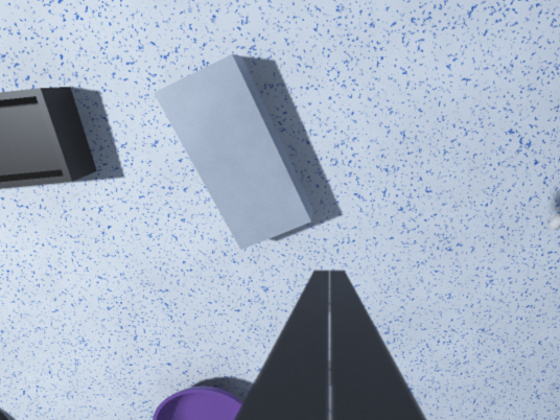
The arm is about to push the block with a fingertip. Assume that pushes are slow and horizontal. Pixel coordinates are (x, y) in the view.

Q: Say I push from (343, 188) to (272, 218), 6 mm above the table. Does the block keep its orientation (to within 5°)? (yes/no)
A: no
